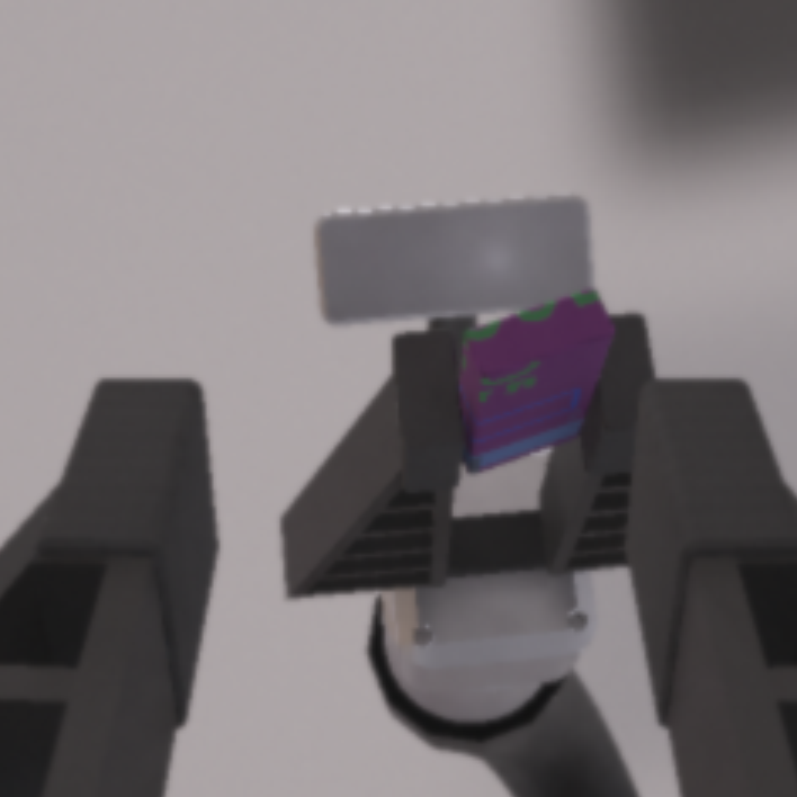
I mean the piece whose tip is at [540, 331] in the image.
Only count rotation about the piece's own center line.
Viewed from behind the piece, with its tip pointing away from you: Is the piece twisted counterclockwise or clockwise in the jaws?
clockwise

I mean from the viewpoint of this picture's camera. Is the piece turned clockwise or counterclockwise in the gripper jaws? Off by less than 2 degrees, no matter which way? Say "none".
counterclockwise

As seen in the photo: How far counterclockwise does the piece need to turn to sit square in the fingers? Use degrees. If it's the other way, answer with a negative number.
-14.6
